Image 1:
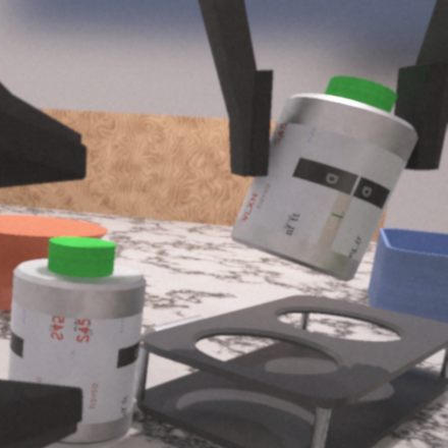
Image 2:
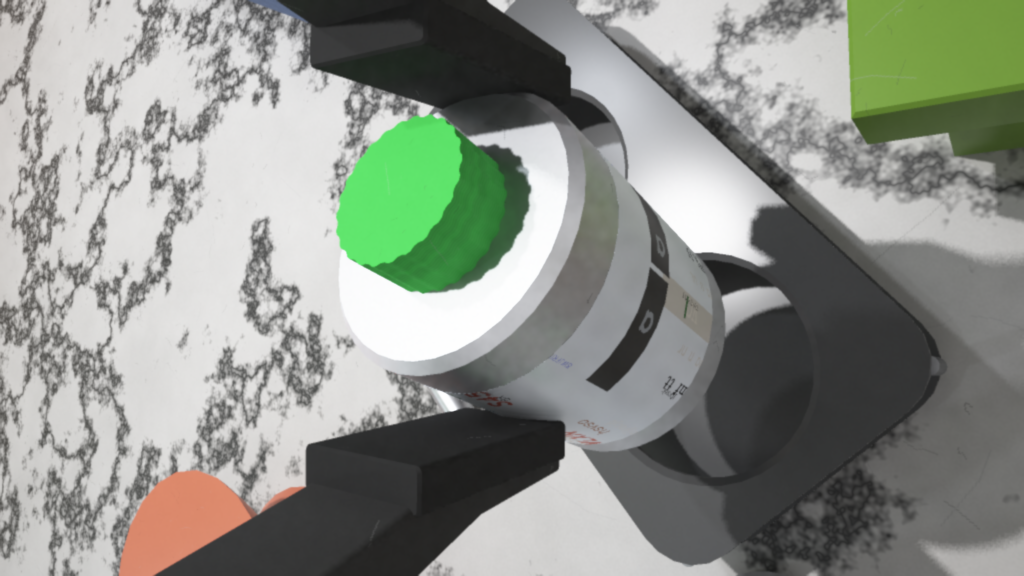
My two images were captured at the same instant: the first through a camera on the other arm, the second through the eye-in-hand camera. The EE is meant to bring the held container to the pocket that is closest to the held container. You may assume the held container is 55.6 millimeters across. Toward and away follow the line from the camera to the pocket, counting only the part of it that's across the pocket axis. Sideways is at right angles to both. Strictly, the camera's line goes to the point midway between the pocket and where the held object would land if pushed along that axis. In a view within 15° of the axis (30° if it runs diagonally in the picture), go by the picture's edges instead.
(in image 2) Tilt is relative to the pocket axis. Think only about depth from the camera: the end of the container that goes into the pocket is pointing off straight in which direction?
Toward the camera
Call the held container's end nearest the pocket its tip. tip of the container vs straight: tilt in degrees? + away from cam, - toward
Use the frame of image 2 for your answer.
-3°
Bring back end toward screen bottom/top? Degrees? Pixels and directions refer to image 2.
Toward screen bottom, 16°
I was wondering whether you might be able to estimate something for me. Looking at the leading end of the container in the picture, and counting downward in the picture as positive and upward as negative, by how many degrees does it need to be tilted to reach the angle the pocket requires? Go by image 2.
-16°
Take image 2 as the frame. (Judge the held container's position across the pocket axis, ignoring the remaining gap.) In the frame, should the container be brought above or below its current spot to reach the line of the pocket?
Below
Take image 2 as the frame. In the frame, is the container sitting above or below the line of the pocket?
Above
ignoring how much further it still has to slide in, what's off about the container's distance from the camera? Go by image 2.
it's too far
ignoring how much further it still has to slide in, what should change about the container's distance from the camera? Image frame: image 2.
make it closer
